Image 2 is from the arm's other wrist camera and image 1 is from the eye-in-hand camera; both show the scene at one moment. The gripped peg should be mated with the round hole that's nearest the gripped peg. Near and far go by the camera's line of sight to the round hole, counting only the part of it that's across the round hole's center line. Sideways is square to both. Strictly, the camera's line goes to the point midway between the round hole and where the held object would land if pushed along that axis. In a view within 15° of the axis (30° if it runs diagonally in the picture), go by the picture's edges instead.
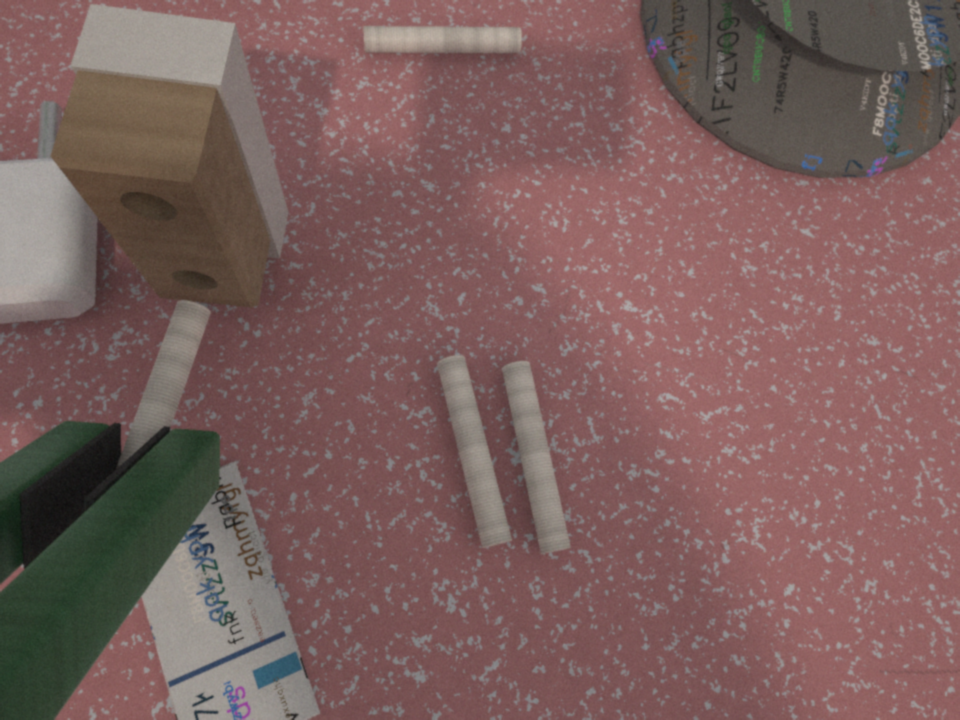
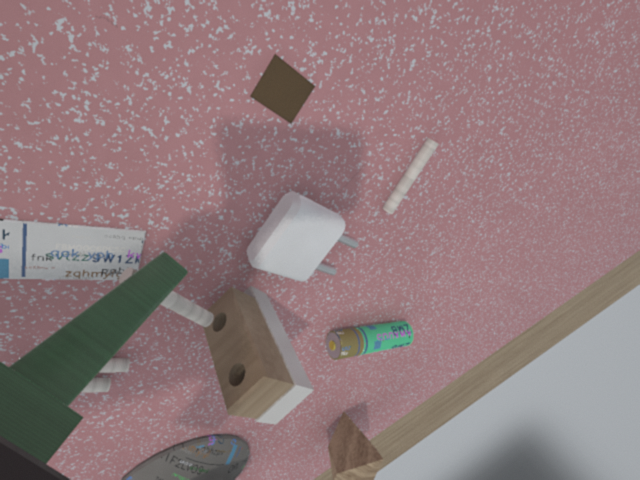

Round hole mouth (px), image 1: (194, 280)
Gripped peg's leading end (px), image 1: (194, 307)
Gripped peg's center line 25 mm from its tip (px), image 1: (149, 430)
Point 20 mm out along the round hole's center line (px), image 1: (173, 376)
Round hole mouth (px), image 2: (219, 321)
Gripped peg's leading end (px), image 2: (207, 319)
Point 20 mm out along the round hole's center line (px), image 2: (181, 307)
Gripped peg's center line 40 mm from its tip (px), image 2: (127, 276)
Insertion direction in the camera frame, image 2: [0.55, 0.45, 0.71]
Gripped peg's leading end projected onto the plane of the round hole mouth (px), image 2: (217, 323)
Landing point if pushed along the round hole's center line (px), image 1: (200, 280)
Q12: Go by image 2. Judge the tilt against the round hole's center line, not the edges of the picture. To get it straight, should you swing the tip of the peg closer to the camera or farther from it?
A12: closer
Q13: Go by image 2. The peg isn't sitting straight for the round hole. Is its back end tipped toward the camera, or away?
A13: Toward
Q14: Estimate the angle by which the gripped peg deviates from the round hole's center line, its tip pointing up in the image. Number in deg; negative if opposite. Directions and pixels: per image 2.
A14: -6
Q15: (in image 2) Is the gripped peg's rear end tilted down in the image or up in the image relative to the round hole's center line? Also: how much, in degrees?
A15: Up, 6°
